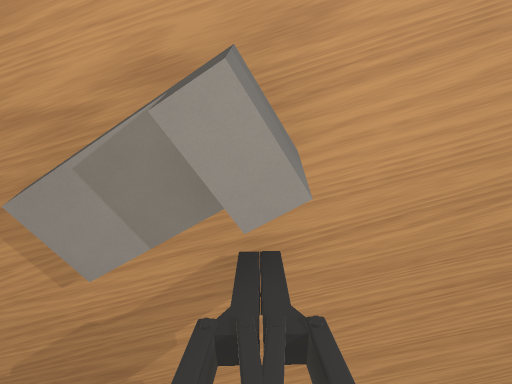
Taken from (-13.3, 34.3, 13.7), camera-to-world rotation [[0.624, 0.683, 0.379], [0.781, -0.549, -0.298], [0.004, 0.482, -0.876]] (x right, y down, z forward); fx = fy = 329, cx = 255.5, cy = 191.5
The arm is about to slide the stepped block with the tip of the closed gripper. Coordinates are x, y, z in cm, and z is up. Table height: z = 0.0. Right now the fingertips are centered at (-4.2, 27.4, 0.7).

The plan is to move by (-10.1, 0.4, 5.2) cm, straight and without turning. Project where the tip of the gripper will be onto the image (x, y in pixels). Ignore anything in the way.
(30, 157)

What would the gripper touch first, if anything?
Nothing

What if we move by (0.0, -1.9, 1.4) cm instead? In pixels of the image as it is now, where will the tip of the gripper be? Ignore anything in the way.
(230, 303)

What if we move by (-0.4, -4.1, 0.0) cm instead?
(196, 297)
